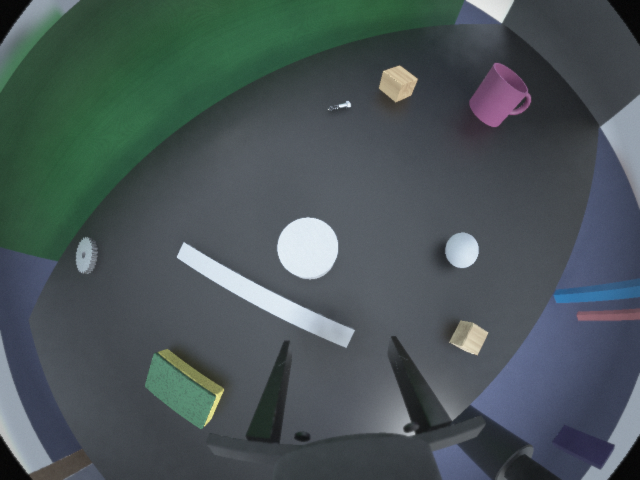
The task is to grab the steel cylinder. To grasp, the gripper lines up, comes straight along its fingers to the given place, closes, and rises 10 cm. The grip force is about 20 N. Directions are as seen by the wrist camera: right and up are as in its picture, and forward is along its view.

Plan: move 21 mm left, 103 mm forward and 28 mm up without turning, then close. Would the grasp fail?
Yes.

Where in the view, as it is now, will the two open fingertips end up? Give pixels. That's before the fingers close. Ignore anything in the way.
(281, 277) and (340, 276)

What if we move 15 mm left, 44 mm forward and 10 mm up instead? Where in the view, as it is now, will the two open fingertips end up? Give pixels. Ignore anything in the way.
(278, 312) and (355, 311)

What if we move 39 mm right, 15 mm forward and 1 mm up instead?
(353, 337) and (434, 329)

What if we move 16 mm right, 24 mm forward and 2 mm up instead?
(317, 332) and (400, 327)

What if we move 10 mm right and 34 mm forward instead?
(310, 329) and (389, 325)

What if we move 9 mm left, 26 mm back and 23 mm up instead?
(263, 329) and (388, 326)

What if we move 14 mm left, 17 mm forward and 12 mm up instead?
(272, 321) and (362, 319)

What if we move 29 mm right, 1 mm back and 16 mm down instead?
(338, 372) and (427, 362)

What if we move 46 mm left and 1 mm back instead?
(219, 344) and (312, 349)
